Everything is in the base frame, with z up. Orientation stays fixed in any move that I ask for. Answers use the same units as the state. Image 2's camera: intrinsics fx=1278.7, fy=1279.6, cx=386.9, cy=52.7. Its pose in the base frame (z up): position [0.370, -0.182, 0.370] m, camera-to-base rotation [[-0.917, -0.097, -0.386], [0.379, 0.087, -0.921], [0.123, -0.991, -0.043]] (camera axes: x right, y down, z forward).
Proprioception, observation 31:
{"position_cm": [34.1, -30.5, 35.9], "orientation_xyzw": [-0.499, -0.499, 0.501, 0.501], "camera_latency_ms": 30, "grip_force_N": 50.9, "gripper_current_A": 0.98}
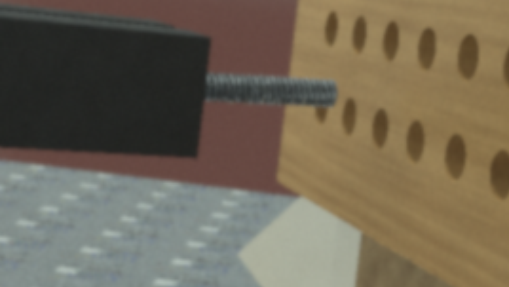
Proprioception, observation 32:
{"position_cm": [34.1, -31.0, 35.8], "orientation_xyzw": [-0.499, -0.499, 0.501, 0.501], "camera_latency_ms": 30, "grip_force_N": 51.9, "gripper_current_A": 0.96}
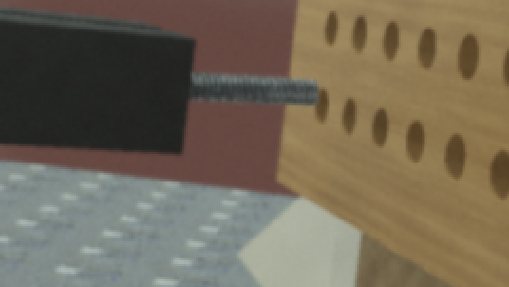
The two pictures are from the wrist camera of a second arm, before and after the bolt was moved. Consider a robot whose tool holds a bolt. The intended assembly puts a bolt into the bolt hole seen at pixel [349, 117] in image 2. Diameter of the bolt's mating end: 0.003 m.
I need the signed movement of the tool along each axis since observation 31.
[0.0, -0.5, -0.1]

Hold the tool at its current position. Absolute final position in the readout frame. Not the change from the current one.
[34.1, -31.0, 35.8]

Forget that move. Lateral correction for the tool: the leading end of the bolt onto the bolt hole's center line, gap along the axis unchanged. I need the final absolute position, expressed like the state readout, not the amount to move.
[34.1, -31.1, 35.6]

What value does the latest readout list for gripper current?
0.96 A
